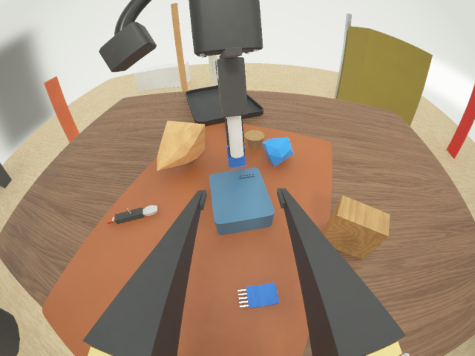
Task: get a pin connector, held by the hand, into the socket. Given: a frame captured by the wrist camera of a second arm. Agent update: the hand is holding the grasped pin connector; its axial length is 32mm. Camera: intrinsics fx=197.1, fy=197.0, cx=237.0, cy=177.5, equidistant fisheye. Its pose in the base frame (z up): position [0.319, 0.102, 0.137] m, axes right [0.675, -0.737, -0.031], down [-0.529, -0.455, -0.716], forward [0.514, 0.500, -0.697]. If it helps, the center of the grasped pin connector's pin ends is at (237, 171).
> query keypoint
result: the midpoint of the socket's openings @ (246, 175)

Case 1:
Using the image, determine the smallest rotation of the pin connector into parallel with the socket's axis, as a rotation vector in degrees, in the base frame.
[9, -6, 0]
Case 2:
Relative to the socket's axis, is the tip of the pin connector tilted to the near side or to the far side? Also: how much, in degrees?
Near side, 11 deg
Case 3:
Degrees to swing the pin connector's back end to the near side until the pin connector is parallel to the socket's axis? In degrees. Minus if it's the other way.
+11
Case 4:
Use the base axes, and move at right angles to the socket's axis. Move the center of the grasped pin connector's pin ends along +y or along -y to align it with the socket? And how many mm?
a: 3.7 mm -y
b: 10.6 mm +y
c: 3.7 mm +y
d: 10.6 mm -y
d
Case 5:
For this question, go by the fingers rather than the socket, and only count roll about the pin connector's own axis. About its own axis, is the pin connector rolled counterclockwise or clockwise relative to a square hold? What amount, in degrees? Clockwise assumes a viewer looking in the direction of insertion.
0 deg
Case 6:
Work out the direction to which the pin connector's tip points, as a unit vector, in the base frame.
[-0.11, -0.16, -0.98]
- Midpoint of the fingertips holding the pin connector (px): (236, 152)
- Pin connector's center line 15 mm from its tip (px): (236, 159)
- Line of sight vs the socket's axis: 47 deg
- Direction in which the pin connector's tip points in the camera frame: [0.08, 0.83, 0.55]
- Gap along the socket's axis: 0.9 mm
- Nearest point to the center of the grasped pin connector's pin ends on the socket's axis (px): (246, 174)
